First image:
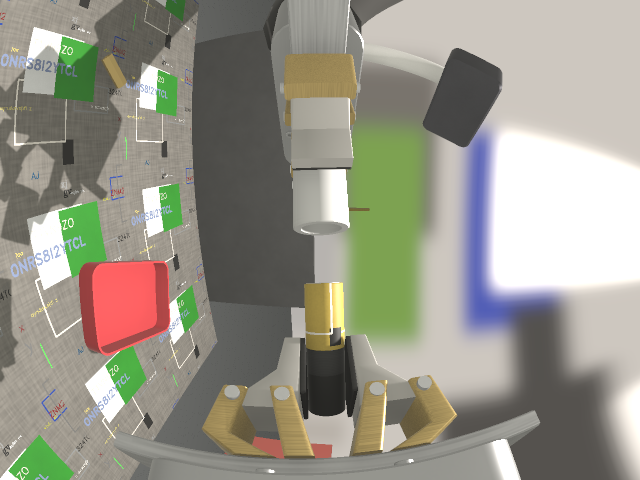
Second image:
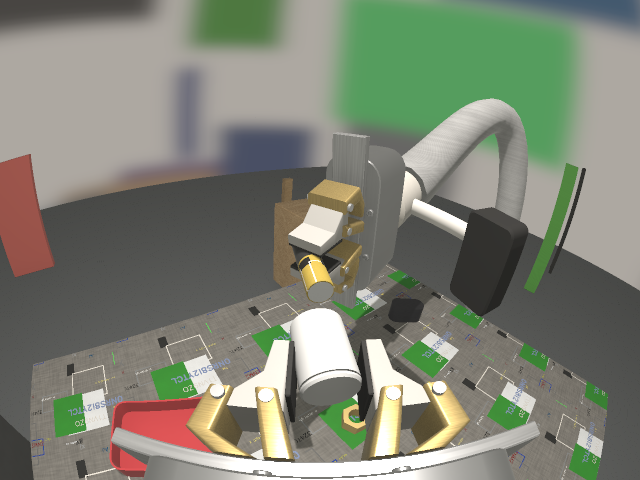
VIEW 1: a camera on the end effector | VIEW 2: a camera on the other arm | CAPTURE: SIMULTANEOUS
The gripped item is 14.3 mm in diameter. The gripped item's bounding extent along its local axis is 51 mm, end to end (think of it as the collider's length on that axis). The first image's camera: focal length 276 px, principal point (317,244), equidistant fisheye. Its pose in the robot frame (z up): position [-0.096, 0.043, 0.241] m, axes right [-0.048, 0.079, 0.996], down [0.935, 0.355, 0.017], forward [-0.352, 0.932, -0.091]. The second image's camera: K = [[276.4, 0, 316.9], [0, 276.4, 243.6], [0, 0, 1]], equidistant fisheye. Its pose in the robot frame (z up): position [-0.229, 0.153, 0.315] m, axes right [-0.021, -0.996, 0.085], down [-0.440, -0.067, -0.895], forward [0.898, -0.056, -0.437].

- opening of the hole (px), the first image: (321,229)
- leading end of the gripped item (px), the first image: (323,282)
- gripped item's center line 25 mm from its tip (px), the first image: (325,349)
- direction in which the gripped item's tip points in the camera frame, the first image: [-0.03, -0.99, 0.15]
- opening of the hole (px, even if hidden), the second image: (316,326)
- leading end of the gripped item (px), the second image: (320,292)
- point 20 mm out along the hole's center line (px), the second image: (308,296)
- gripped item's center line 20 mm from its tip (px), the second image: (312,269)
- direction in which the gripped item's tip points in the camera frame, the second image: [0.23, 0.50, -0.84]
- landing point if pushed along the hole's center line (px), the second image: (330,325)
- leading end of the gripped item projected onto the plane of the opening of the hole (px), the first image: (321,224)
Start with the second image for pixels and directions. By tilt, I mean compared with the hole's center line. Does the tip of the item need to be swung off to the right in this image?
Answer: No.
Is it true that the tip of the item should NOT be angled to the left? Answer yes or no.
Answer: no
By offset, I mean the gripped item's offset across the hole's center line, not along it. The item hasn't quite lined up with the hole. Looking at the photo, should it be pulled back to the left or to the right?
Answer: It should be pulled back to the left.
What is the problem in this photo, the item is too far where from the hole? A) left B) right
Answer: B
